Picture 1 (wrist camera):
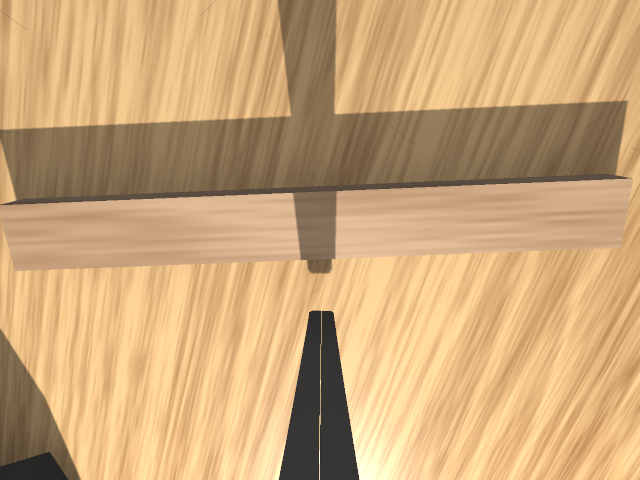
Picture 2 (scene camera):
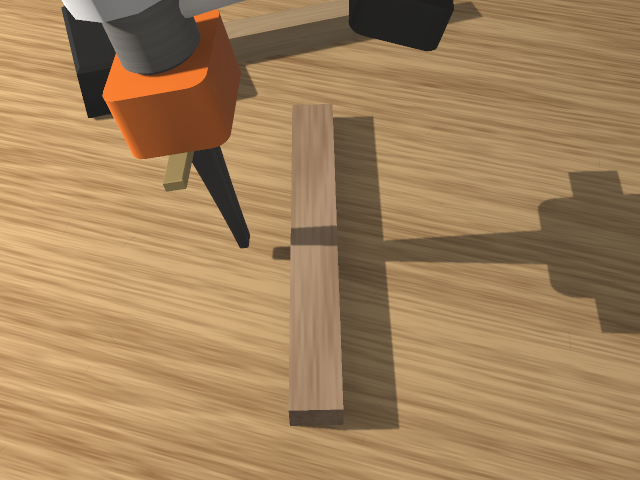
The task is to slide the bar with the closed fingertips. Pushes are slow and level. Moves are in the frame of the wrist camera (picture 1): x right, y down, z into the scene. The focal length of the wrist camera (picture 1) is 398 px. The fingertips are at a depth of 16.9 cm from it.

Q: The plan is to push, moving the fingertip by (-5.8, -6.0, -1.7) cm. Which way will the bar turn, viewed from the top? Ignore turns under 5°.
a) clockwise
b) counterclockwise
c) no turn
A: a
